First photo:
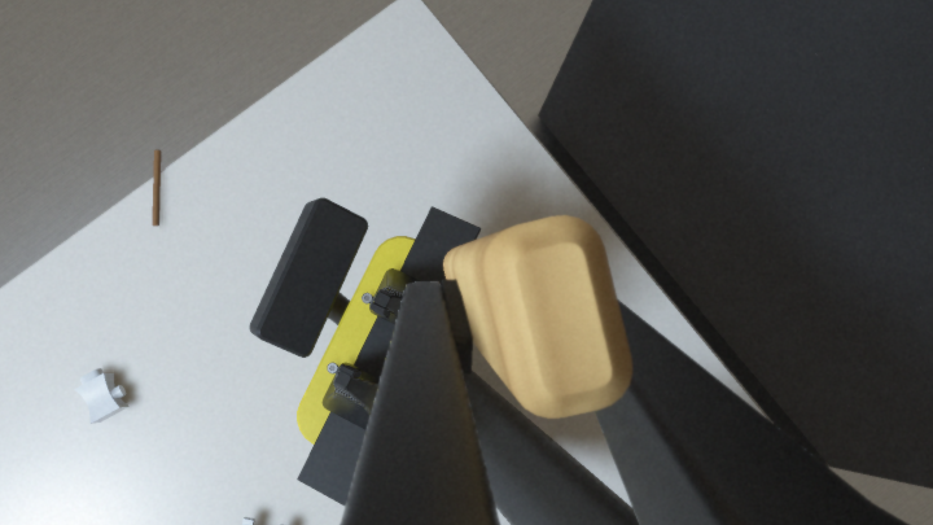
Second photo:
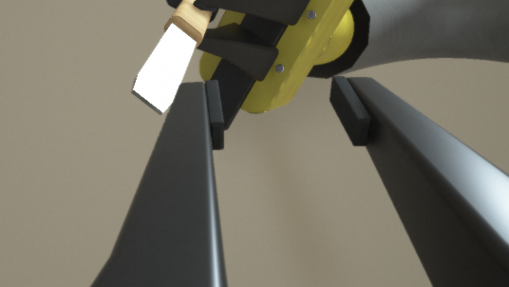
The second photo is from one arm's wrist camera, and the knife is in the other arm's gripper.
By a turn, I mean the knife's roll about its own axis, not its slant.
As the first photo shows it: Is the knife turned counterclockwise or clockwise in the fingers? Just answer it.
Counterclockwise
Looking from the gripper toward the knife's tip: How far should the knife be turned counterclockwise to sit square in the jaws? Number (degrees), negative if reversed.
-12
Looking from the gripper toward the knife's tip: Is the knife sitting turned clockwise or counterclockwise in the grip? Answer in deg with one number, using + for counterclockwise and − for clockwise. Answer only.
12
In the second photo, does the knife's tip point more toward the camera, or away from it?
Toward
